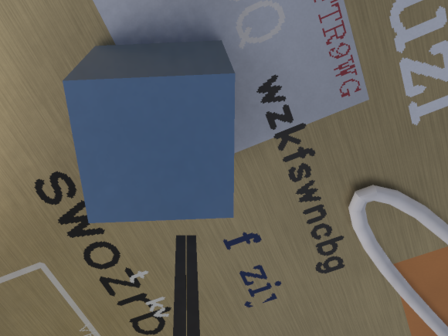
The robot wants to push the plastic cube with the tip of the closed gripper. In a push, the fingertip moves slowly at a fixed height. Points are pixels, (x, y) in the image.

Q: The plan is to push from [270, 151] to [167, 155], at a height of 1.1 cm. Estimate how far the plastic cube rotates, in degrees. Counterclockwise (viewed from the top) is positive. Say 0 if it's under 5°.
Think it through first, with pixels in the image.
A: In the image, it goes mostly left.
The center of mass is at [159, 125]. Projected to the push's height, it's at [161, 113].
The push's line passes below the center of mass.
Pushing left, below the center of mass, turns it clockwise.
Answer: -24
